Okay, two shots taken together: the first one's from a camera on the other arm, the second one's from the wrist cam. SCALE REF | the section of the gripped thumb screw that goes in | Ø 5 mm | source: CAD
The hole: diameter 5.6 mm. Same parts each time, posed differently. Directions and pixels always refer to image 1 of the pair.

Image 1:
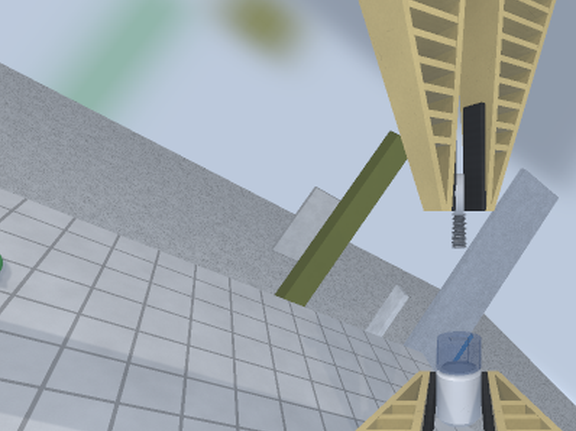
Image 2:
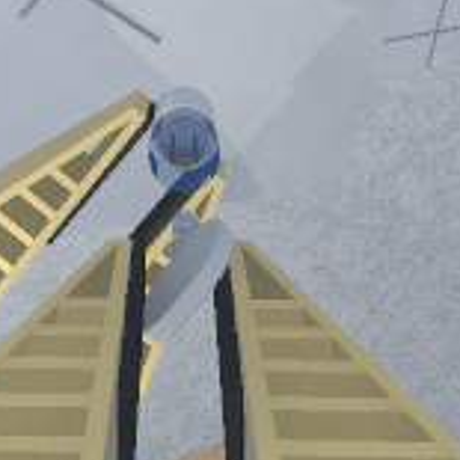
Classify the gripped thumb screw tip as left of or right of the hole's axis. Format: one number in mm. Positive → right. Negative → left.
0

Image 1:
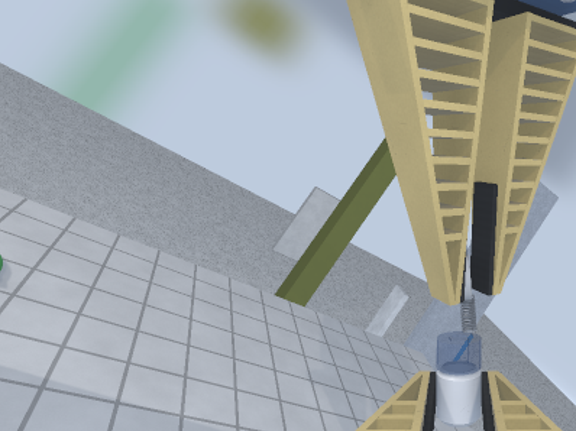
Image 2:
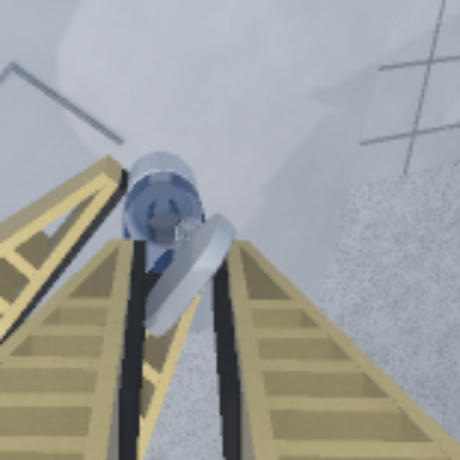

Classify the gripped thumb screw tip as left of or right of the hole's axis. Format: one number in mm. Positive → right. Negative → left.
3

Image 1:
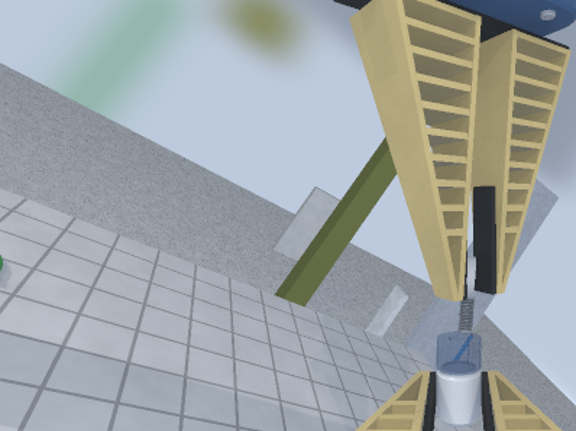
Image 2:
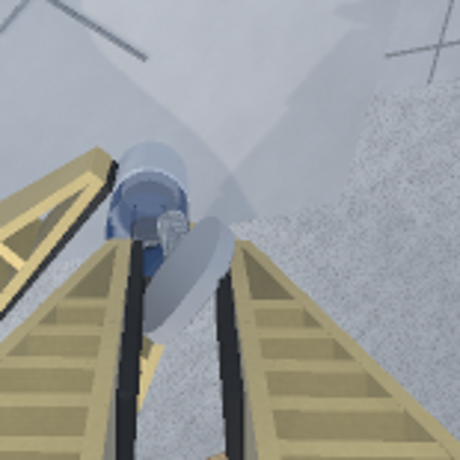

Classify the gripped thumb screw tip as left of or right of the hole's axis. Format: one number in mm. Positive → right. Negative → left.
2

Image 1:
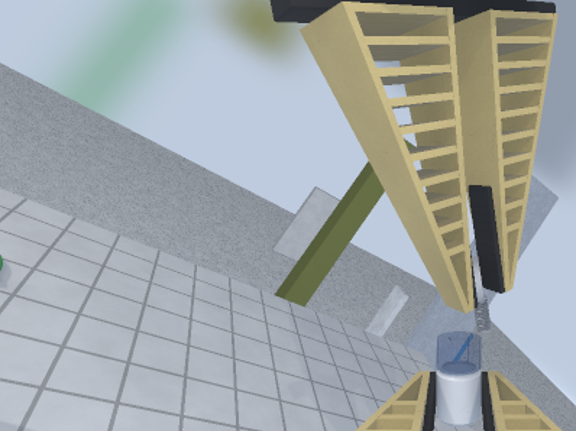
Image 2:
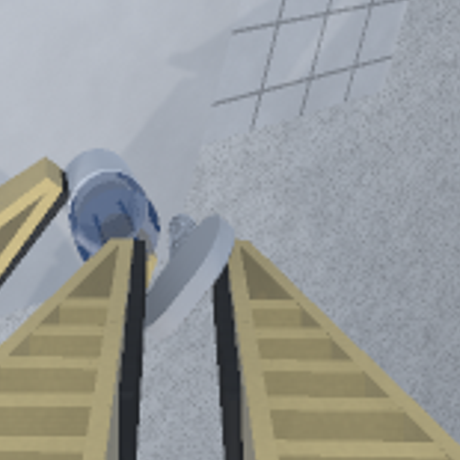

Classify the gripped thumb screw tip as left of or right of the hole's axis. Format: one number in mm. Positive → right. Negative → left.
8

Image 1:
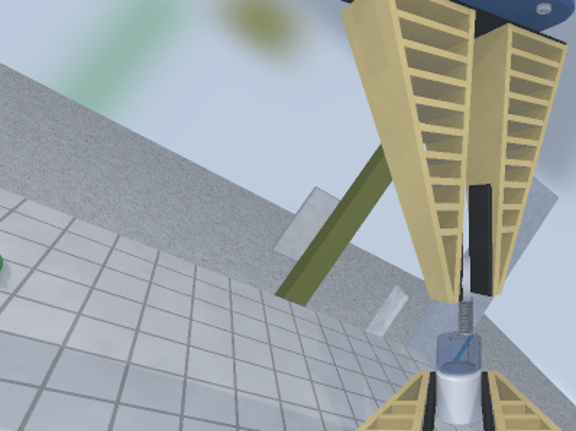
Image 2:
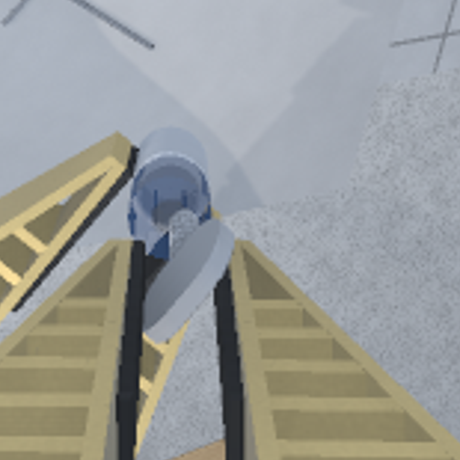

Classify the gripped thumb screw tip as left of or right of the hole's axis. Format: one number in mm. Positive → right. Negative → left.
2
